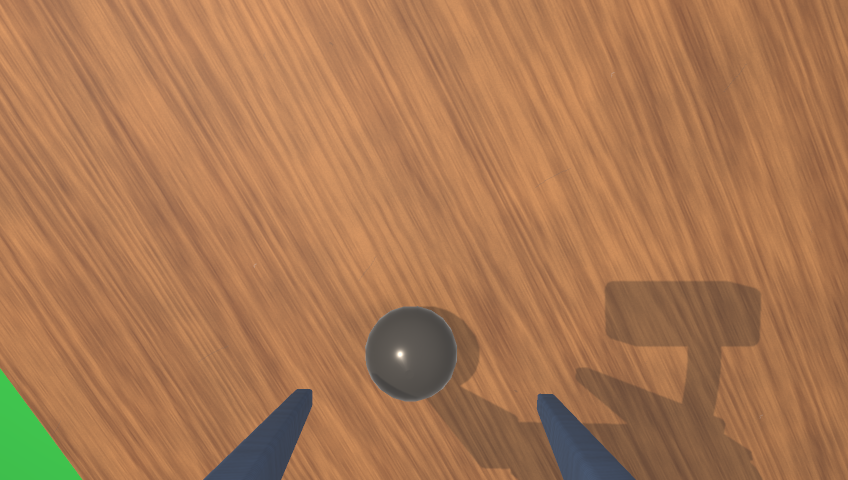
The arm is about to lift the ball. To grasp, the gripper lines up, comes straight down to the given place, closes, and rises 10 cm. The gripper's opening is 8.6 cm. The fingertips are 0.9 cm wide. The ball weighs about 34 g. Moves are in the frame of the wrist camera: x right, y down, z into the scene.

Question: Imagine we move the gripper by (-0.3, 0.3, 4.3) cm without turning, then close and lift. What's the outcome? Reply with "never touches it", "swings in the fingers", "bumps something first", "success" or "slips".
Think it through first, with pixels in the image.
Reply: Open fingertips: (329, 370) and (506, 373)
Their height above the table: 4.0 cm
Way in: clear.
The fingers overlap it by 0.8 cm from their tips.
They meet a corner or a slope.
That's too steep for friction to hold.
Answer: slips
